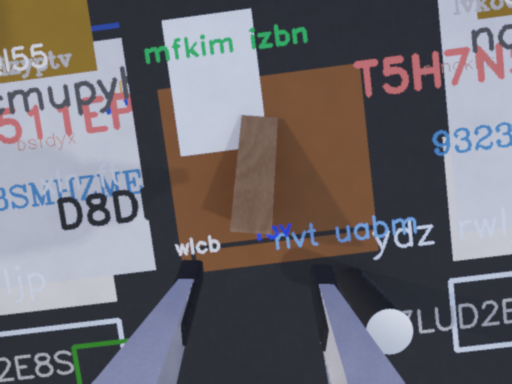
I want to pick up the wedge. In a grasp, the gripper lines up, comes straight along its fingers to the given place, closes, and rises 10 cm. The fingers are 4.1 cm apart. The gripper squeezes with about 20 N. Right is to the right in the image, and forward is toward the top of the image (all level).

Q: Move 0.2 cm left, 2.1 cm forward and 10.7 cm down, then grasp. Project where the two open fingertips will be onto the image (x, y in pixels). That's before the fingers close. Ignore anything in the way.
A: (226, 193) and (285, 195)

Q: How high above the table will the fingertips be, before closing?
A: 2.4 cm

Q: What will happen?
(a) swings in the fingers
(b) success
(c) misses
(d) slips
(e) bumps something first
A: b

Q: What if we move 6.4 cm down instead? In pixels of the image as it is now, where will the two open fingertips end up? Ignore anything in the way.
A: (221, 236) and (293, 238)

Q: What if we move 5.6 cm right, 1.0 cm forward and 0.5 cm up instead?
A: (352, 247) and (464, 251)

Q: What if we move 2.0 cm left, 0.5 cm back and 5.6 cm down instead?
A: (184, 248) and (258, 250)
